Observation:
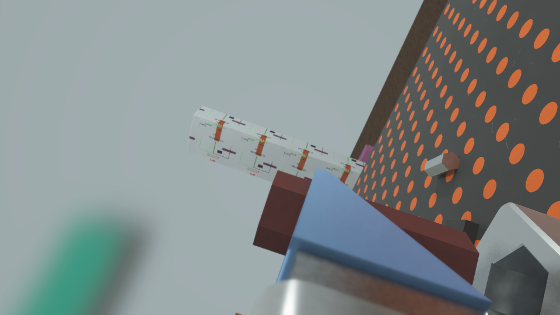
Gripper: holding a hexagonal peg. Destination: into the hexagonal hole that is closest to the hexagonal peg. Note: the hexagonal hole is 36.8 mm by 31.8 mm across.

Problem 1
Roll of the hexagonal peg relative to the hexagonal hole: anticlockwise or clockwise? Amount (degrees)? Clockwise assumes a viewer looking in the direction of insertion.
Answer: 0 deg
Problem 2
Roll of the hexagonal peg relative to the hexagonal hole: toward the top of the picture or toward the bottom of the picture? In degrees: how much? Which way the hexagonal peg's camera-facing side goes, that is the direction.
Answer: 0 deg
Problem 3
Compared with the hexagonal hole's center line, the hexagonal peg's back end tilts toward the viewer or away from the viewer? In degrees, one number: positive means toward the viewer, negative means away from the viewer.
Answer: -2
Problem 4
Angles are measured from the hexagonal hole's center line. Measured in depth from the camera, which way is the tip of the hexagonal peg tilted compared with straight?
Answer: Toward the camera
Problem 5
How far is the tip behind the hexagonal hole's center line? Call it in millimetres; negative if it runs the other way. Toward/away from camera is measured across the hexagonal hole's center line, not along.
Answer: +5.2
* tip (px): (456, 270)
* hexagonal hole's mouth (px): (511, 291)
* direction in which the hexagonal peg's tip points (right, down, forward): [0.95, 0.31, -0.03]
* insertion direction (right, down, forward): [0.94, 0.33, -0.01]
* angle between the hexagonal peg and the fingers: 90 deg
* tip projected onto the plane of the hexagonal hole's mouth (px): (503, 287)
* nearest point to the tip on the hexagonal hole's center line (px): (462, 273)
